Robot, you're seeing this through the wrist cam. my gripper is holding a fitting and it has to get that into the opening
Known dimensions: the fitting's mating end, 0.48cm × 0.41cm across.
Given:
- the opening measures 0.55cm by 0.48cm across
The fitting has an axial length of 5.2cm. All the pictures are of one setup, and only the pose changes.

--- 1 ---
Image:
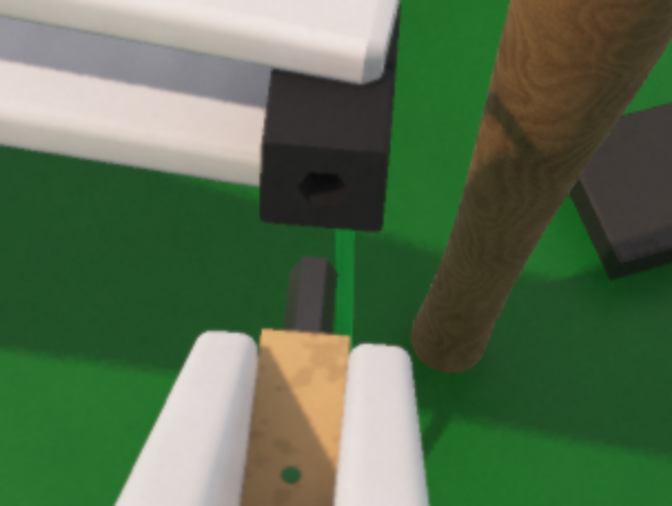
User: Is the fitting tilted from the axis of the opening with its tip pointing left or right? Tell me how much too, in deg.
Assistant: 0°

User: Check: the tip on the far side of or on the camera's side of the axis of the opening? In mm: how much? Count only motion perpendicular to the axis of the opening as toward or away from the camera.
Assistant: 0.0 mm

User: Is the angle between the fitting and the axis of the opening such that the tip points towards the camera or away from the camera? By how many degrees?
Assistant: 0°
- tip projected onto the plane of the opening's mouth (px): [323, 188]

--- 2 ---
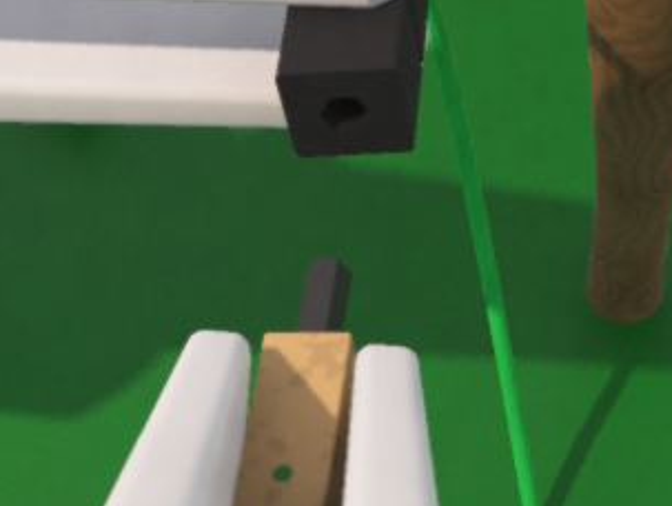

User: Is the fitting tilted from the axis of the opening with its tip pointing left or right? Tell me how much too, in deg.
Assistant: 2° right

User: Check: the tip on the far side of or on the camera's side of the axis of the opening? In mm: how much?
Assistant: 2.9 mm to the far side

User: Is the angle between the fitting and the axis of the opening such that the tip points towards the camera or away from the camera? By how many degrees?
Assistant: 0°
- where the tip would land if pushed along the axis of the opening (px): [347, 134]

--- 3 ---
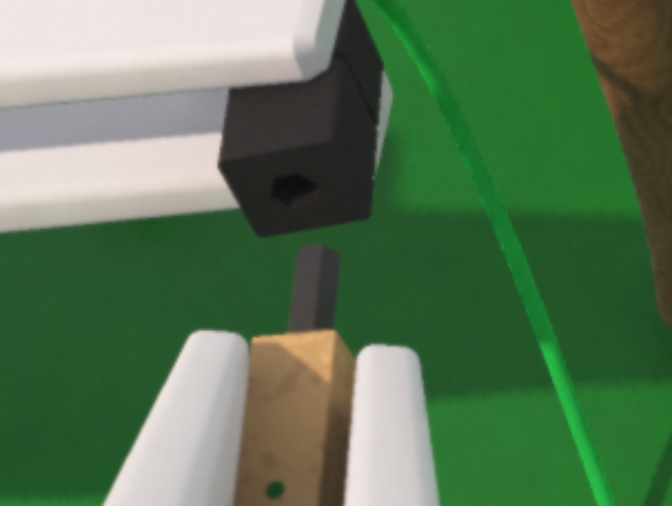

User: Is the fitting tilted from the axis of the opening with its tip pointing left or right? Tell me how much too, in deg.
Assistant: 0°

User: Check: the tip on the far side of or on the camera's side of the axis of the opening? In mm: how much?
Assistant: 4.1 mm to the camera's side

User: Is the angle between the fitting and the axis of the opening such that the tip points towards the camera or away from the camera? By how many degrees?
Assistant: 9° towards
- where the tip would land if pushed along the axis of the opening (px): [327, 167]

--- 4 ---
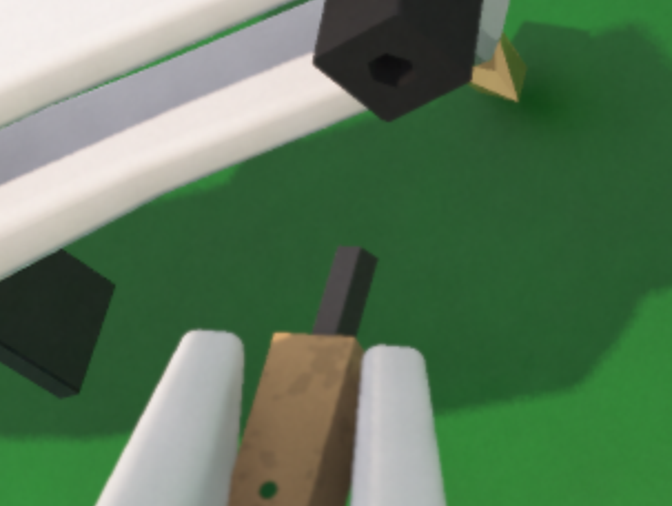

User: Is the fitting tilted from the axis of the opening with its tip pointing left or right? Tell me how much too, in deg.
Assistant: 5° right

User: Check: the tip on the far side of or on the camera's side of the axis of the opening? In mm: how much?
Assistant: 1.7 mm to the camera's side

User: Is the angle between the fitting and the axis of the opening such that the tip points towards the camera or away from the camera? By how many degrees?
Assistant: 7° towards
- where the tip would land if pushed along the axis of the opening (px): [391, 60]
